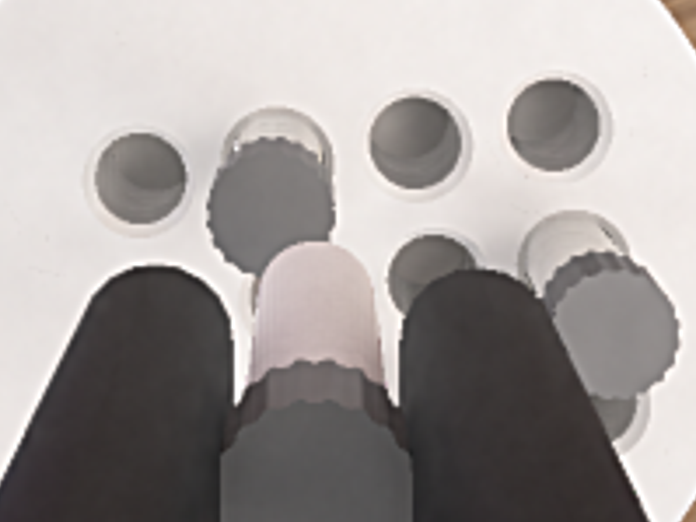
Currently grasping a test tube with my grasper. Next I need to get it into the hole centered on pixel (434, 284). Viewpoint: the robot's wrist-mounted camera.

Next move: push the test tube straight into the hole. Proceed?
No. Move the test tube 14.1 mm to the right and 14.6 mm further from the camera. Then guide it straight in.
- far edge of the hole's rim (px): [441, 330]
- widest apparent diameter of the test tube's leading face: 105 px
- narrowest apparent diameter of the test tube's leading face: 103 px
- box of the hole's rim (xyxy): [387, 237, 481, 331]
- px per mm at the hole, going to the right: 7.4
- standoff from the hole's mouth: 36.2 mm
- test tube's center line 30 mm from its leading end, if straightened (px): [315, 442]
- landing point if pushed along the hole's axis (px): [316, 192]
